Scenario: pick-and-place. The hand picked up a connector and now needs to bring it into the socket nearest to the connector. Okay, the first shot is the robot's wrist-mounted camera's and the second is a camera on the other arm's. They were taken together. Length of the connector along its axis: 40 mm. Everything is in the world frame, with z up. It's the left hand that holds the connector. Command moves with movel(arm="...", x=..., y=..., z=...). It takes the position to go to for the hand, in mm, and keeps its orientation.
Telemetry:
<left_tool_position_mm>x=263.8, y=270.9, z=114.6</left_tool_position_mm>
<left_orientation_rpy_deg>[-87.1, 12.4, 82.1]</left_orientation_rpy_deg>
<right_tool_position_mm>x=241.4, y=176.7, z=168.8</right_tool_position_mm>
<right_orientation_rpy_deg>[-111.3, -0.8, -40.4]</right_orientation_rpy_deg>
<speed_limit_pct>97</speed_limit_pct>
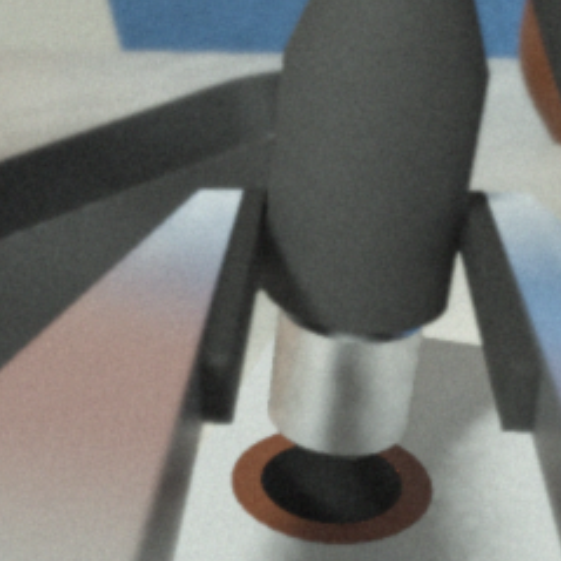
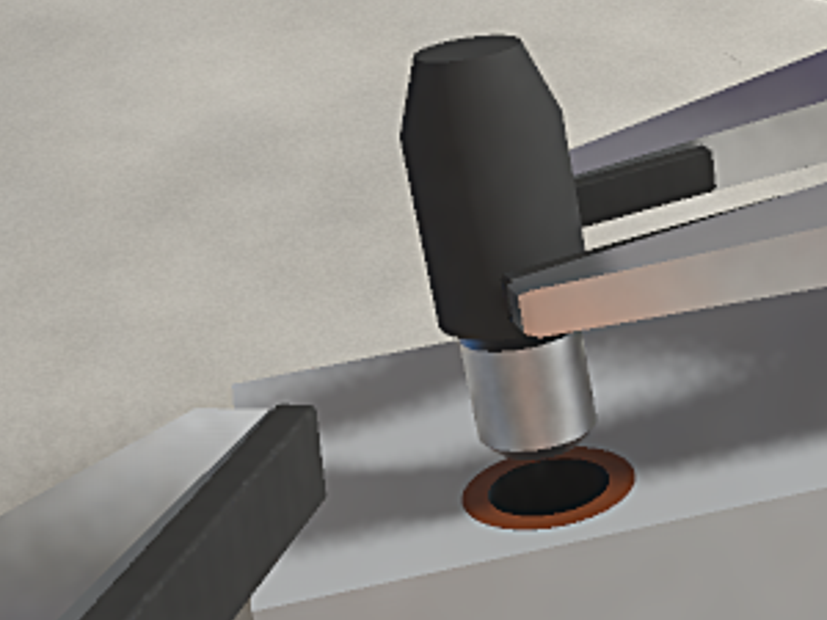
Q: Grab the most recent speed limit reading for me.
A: 97%
